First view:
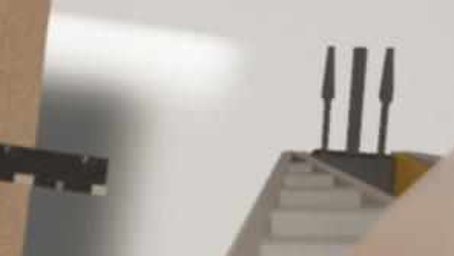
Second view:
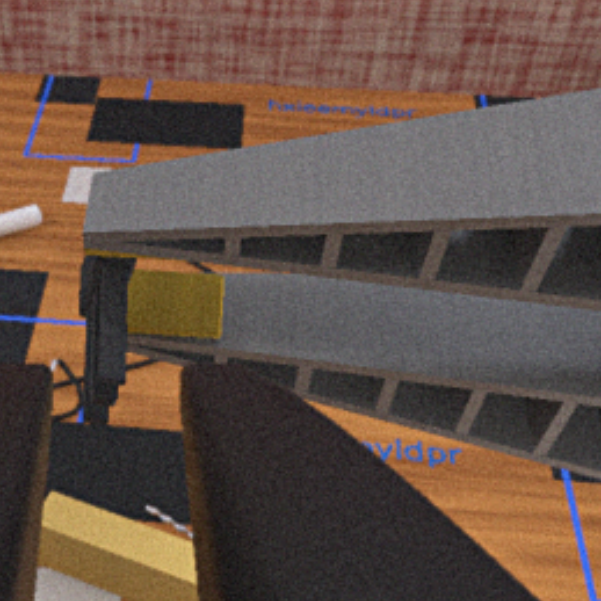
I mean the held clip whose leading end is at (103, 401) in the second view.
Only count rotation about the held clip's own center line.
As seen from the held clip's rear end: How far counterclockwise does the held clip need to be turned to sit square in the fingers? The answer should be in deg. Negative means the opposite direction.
-15

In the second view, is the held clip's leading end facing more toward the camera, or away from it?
Toward

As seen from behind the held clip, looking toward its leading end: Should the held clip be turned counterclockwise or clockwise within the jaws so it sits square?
Clockwise
